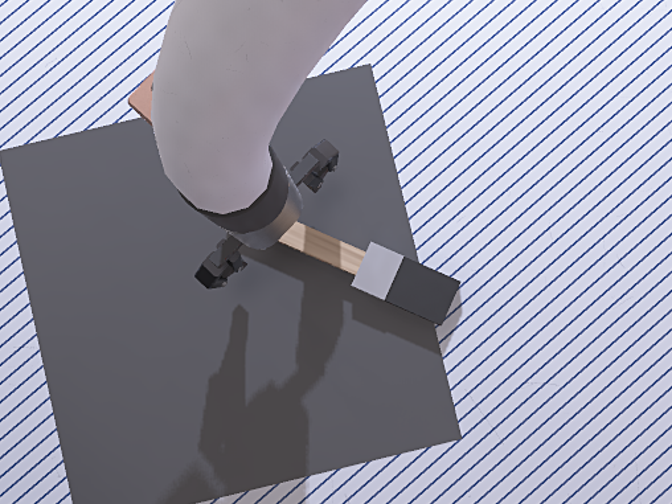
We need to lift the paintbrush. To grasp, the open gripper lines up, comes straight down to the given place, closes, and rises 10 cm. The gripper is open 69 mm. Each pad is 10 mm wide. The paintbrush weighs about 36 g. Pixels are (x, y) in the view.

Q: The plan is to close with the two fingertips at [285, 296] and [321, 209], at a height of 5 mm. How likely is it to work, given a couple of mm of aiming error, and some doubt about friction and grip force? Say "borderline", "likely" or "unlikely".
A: likely
